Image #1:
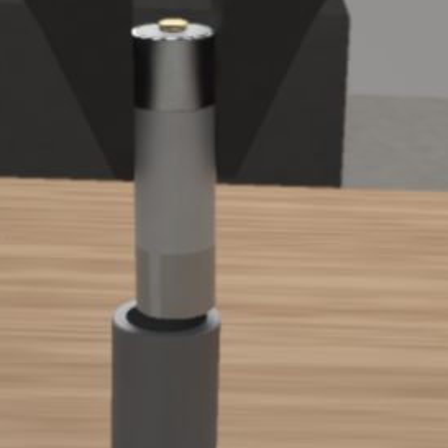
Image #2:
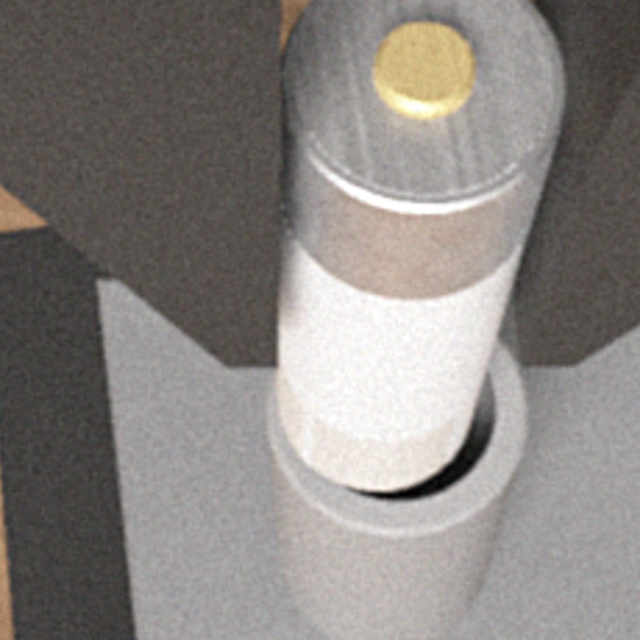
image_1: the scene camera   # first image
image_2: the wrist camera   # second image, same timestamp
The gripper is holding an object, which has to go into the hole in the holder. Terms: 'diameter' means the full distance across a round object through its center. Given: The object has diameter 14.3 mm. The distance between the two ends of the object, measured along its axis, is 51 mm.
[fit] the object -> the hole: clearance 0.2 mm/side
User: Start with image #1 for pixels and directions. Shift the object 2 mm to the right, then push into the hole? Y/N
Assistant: No. That move goes the wrong way. Move the object 2 mm to the left. Then guide it straight in.
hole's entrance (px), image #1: (166, 315)
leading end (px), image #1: (176, 305)
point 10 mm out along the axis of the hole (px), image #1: (167, 263)
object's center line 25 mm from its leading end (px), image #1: (174, 171)
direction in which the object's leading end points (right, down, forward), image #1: [-0.01, 0.97, 0.26]
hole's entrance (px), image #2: (397, 406)
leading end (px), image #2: (375, 396)
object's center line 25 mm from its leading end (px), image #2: (394, 267)
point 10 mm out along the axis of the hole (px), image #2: (401, 358)
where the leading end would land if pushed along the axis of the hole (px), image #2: (374, 405)
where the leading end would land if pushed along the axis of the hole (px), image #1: (175, 315)
